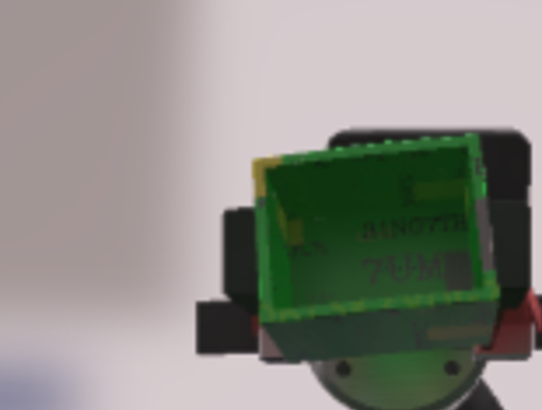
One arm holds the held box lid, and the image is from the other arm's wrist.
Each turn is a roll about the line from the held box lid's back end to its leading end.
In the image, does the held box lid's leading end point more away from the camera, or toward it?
Toward
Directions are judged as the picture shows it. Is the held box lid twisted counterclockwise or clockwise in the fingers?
Counterclockwise
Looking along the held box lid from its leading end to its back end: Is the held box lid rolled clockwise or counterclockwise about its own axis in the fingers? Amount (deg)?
5° counterclockwise
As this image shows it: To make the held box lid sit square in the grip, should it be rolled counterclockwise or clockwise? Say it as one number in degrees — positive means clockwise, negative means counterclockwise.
5
